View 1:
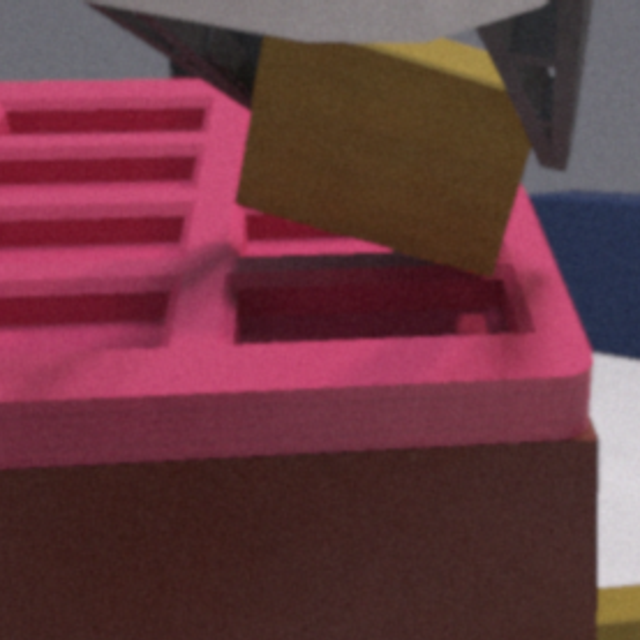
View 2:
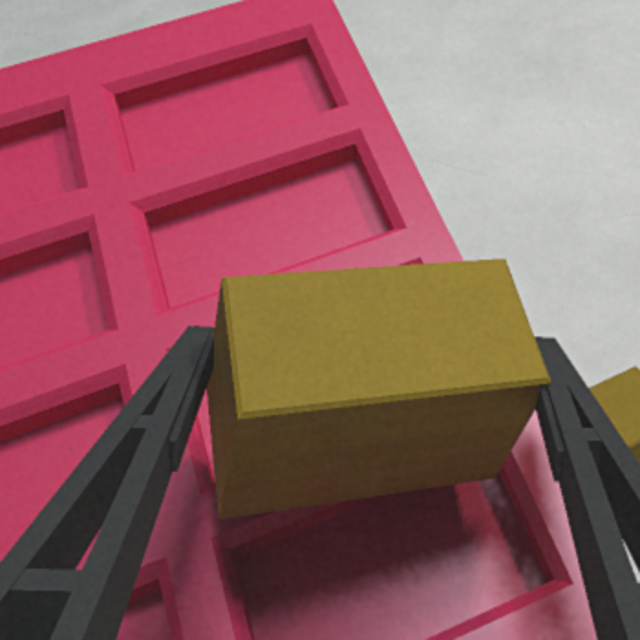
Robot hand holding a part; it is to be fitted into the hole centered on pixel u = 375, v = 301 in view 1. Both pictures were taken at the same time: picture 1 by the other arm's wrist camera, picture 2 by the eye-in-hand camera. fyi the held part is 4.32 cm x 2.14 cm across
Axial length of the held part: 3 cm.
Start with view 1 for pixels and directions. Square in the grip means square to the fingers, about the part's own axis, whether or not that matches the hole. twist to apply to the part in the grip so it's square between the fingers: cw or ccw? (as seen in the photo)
cw
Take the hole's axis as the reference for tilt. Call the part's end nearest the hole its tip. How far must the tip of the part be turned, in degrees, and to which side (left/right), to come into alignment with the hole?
15 degrees, right
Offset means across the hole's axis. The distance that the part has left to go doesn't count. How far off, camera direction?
18.3 mm too far from the camera.
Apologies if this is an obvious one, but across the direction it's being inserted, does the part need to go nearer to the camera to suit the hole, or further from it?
nearer
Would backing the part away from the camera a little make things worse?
Yes
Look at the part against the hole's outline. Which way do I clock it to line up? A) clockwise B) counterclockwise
B
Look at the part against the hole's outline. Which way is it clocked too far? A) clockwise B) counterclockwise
A
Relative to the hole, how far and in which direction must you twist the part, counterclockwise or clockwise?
Twist it 9° counterclockwise.
